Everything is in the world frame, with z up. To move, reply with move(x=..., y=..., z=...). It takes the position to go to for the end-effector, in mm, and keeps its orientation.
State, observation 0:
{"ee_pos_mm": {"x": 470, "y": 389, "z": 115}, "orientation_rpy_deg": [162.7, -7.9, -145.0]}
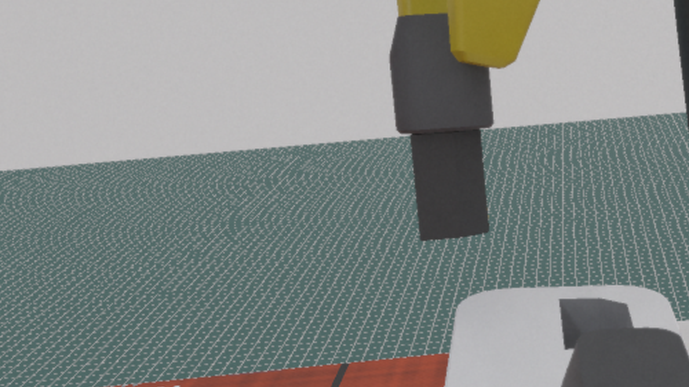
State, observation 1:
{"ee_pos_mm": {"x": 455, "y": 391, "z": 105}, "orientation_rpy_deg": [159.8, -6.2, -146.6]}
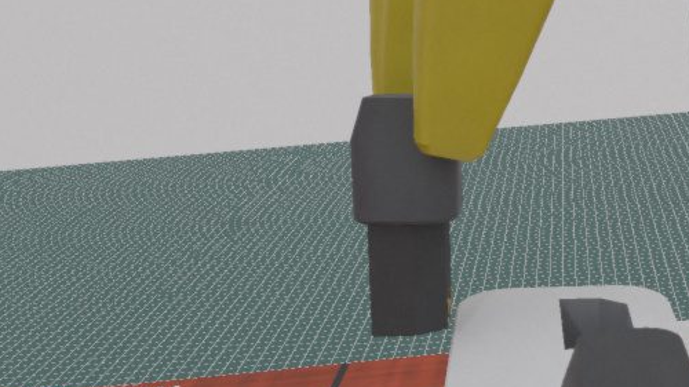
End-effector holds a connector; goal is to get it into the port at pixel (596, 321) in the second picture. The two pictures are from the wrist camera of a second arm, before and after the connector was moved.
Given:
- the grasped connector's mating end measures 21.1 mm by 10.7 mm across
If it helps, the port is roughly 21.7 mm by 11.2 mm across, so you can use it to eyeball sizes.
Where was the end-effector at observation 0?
{"x": 470, "y": 389, "z": 115}
